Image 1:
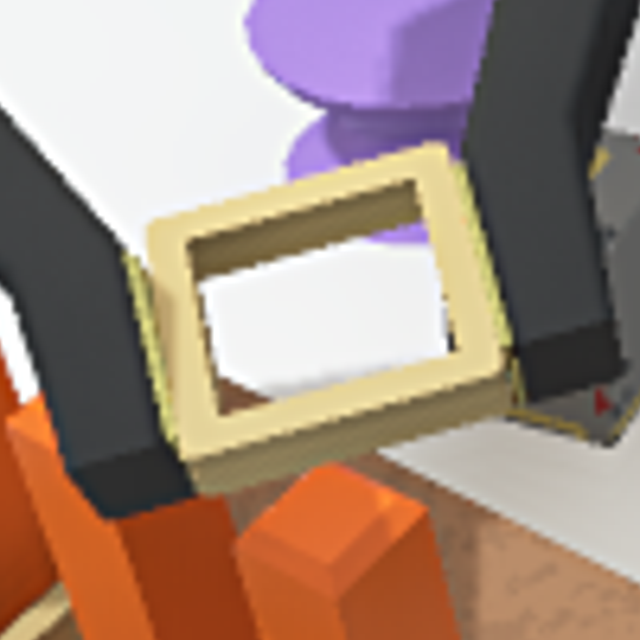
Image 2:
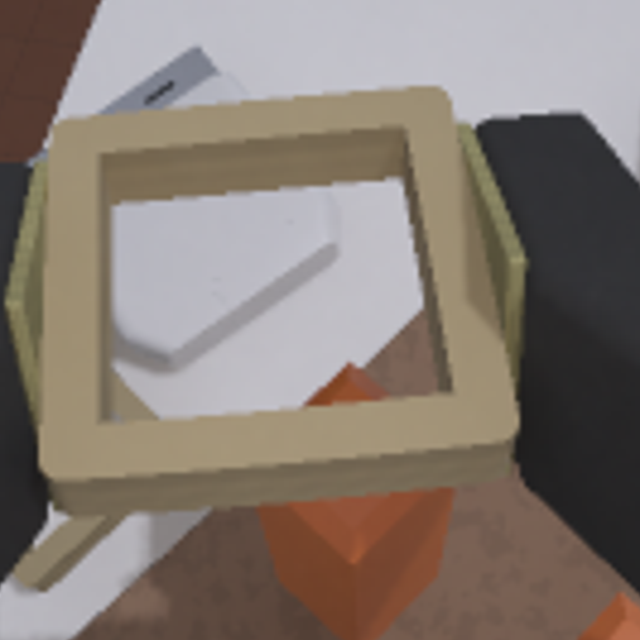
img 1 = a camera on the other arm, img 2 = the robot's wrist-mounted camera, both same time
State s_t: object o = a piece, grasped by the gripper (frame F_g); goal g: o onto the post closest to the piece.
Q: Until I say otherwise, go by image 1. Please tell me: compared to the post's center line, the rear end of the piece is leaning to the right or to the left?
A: Left
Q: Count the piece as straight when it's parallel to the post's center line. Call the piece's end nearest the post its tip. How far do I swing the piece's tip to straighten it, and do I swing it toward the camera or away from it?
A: 6°, toward the camera
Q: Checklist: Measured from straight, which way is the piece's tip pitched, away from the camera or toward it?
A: The tip is pitched 6° away from the camera.
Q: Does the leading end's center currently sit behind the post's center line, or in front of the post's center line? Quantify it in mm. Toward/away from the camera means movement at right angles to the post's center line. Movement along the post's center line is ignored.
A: In front, 3 mm
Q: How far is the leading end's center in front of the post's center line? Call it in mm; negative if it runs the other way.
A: 3
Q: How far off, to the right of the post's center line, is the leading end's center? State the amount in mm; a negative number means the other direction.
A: 5
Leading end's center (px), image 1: [332, 336]
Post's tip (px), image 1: [325, 512]
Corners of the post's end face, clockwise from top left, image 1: [255, 525], [322, 462], [396, 499], [329, 565]
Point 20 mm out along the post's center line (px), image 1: [286, 372]
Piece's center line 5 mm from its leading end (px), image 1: [321, 303]
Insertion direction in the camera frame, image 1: [0.10, 0.75, 0.65]
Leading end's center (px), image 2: [268, 313]
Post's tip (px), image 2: [351, 452]
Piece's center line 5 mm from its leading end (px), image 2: [264, 275]
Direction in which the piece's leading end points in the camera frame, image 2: [0.08, 0.60, 0.79]
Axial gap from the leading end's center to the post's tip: 25 mm
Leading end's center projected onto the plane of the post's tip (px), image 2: [290, 434]
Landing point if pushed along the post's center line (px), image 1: [380, 516]
